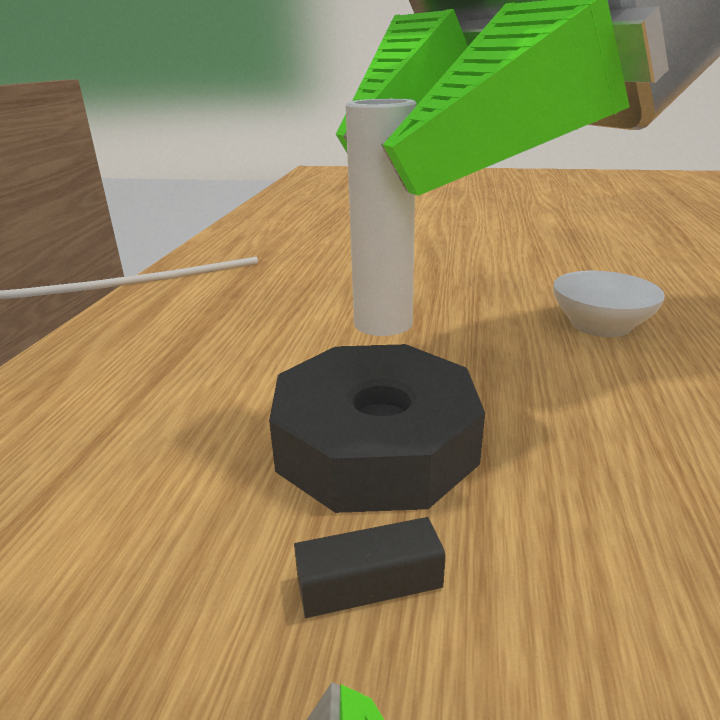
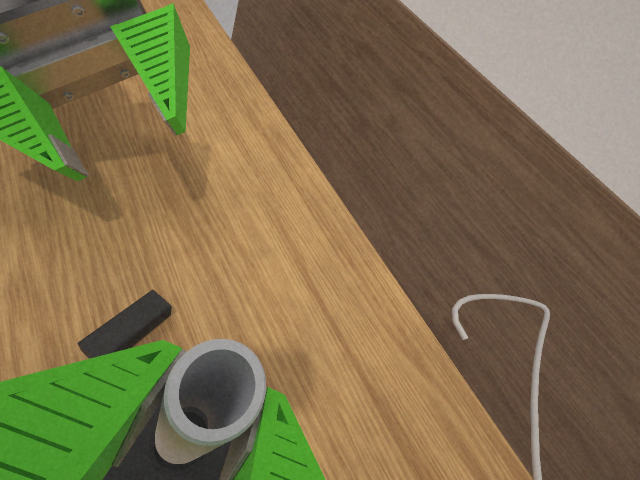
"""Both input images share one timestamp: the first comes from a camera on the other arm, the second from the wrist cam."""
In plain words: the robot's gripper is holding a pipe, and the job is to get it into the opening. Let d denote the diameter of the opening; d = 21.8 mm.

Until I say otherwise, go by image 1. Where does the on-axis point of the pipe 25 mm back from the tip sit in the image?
(382, 252)
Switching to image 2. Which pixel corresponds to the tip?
(186, 429)
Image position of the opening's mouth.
(182, 439)
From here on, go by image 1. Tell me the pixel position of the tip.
(383, 322)
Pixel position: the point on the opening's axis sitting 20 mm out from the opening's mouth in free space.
(381, 348)
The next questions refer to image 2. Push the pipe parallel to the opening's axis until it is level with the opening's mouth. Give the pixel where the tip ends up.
(179, 438)
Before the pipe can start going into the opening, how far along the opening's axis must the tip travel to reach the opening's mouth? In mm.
30.8 mm
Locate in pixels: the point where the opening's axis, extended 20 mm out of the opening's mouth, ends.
(186, 434)
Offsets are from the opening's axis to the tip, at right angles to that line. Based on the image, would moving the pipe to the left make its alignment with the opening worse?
Yes
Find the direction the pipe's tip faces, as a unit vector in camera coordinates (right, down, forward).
[-0.42, 0.58, 0.70]
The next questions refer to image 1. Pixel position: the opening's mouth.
(381, 396)
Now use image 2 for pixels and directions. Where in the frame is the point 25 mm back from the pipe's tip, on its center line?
(194, 419)
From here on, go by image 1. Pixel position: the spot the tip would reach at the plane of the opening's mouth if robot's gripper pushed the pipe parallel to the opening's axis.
(383, 398)
